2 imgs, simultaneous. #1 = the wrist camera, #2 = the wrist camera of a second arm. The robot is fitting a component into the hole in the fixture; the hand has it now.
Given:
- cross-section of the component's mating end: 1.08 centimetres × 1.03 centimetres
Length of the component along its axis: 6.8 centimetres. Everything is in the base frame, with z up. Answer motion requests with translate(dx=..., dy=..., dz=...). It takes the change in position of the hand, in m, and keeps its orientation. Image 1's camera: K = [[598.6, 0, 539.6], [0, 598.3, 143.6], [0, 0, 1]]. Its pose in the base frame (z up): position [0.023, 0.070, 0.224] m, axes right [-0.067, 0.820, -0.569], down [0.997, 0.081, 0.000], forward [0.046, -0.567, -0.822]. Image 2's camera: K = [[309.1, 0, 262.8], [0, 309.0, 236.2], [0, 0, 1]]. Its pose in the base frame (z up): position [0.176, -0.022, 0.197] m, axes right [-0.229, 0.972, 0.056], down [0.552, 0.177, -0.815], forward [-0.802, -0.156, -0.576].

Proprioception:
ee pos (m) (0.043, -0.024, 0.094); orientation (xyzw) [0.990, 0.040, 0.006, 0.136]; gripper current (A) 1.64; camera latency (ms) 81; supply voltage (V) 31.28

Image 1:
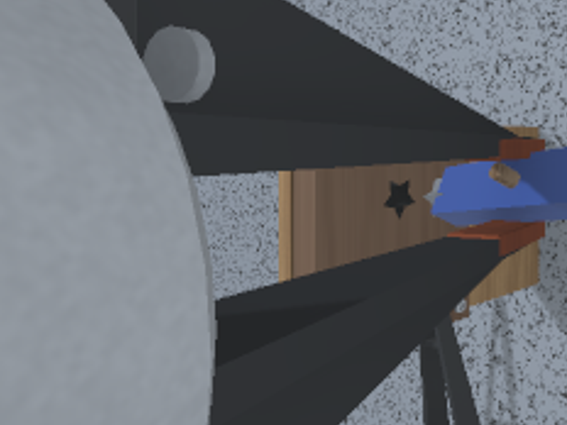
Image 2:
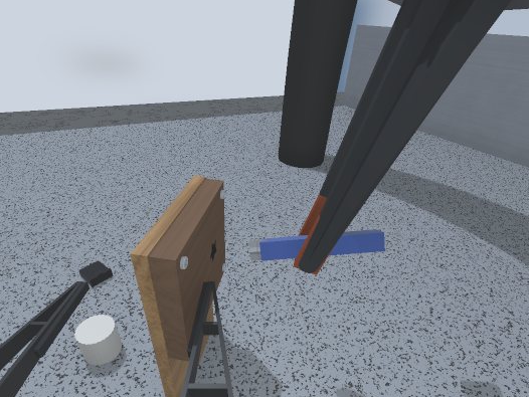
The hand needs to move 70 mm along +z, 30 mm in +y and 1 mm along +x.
translate(dx=0.001, dy=0.030, dz=0.070)
